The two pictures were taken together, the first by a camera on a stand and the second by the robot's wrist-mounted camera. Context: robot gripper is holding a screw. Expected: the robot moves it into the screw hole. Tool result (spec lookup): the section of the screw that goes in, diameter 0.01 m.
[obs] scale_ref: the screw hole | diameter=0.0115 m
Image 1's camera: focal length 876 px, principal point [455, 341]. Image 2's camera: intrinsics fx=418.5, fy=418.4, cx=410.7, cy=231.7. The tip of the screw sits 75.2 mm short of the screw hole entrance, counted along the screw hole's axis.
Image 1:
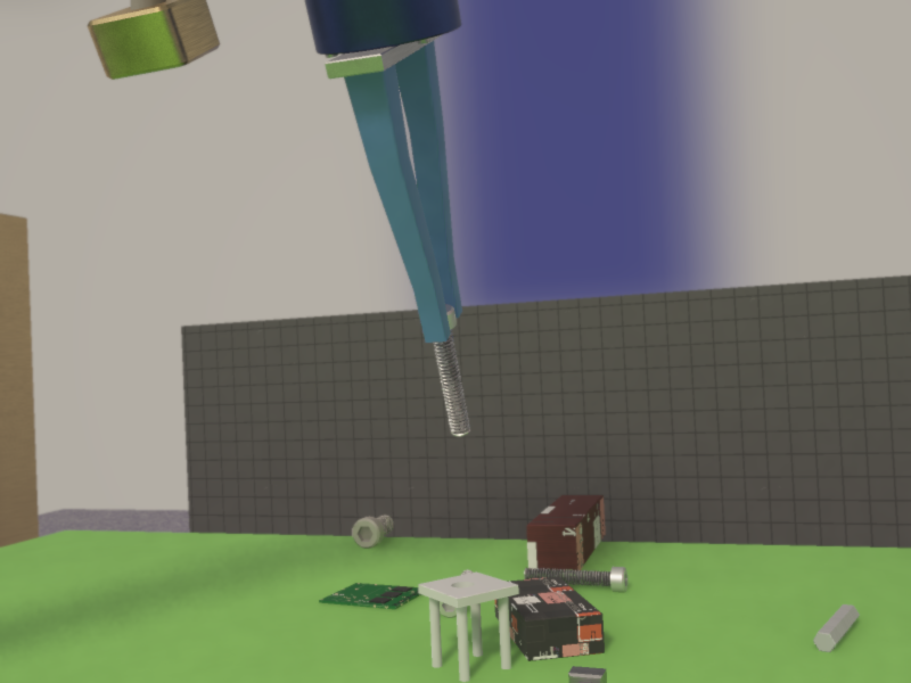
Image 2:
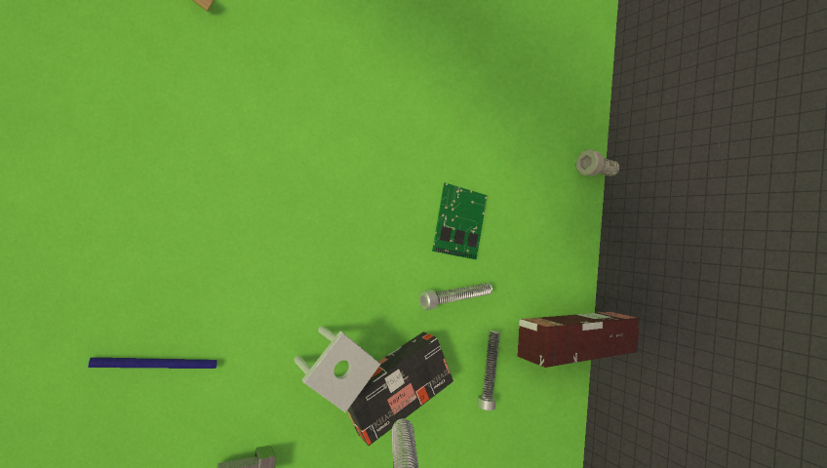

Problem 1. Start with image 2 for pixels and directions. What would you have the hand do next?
Swing the screw's tail end 27.2 deg to the right, pivoting on its tip. Move the screw 2.9 mm toward the top of the picture. Then push it straight in.

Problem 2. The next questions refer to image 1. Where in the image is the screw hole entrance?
[462, 584]

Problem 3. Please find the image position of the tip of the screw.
[460, 431]

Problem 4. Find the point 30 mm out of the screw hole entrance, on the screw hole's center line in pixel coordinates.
[459, 523]

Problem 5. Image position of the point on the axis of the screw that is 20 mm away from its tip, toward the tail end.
[454, 395]

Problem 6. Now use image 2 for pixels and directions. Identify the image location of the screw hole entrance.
[342, 369]

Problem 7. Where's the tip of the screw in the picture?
[402, 428]

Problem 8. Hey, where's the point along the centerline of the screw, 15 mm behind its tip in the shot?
[404, 446]

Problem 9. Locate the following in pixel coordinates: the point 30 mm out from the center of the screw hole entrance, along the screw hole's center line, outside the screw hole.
[362, 387]

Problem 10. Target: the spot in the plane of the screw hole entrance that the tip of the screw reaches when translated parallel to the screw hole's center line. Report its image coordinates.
[342, 374]

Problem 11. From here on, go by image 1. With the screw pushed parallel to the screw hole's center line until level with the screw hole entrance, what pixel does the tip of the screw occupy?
[468, 585]

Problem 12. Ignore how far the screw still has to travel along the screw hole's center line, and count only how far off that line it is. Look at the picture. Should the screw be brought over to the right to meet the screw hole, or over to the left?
left

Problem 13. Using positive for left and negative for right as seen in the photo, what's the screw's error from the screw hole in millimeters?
-2.7 mm
